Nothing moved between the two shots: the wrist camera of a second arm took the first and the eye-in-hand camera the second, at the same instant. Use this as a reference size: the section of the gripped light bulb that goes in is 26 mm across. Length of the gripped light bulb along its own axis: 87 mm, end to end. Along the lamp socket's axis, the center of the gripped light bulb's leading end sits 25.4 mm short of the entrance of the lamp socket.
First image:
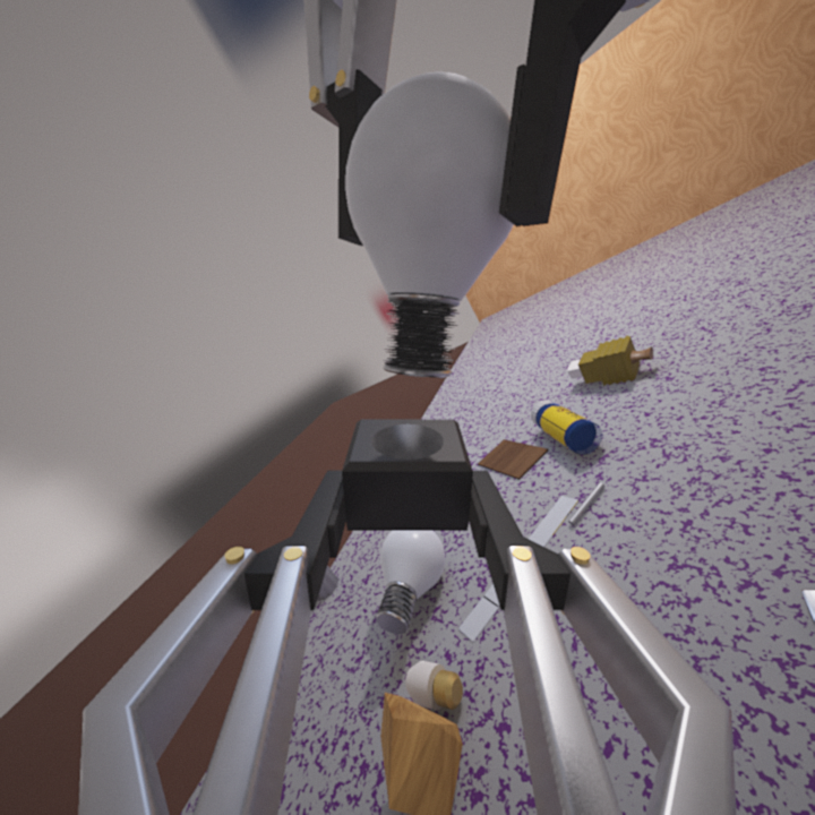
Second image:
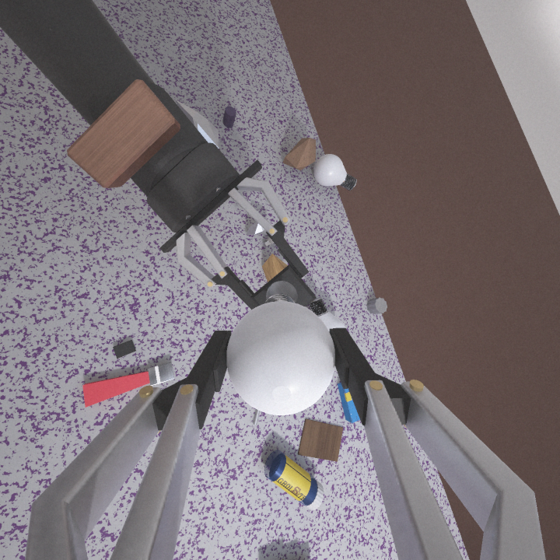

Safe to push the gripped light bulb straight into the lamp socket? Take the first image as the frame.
Not yet. Swing the gripped light bulb's rear end 5° to the left and 12° nearer to the camera, pivoting on its leading end. Move the gripped light bulb 3.4 mm to the left and 4.0 mm nearer to the camera. Then guide it straight in.
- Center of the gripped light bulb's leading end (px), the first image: [417, 372]
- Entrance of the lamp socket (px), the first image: [407, 440]
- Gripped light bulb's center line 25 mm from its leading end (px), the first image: [423, 300]
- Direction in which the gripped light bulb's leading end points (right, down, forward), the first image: [-0.08, 0.98, 0.20]
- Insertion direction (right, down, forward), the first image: [0.00, 0.92, 0.40]
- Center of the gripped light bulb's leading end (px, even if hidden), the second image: [279, 308]
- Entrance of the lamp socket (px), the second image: [281, 296]
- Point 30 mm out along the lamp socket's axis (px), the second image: [279, 302]
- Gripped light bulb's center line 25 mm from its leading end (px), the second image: [280, 323]
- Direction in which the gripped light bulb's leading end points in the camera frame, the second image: [-0.01, -0.30, 0.95]
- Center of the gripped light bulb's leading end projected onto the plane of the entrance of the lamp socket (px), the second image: [281, 302]
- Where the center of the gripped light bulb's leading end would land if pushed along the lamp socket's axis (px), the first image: [416, 435]
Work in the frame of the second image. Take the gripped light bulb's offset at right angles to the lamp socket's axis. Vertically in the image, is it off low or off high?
Low
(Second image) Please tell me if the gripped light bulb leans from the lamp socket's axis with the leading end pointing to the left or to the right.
Left
